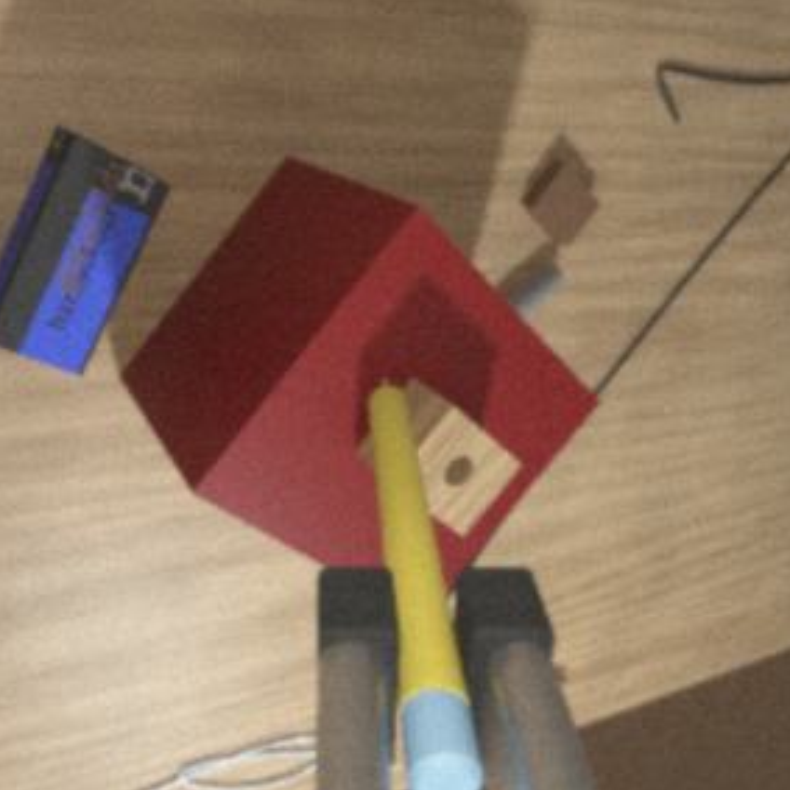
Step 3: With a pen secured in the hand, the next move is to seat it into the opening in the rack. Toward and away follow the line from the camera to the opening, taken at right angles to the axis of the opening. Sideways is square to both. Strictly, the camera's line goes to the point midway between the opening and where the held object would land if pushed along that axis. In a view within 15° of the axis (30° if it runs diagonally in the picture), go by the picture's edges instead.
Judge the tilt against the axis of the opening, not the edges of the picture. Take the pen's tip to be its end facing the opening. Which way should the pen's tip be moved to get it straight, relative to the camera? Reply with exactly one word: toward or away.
toward
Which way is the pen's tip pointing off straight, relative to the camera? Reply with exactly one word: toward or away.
away
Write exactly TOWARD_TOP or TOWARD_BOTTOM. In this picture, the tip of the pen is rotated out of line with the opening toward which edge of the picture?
TOWARD_TOP
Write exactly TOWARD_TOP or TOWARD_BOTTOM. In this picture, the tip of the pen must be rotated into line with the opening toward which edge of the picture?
TOWARD_BOTTOM
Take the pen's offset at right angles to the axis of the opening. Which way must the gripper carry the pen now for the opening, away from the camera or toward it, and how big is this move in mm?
Away from the camera, 48.9 mm.
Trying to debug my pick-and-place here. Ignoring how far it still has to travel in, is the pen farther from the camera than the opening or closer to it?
Closer
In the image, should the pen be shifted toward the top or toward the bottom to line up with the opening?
Toward the bottom
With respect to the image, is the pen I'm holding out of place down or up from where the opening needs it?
up
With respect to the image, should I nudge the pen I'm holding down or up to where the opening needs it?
down
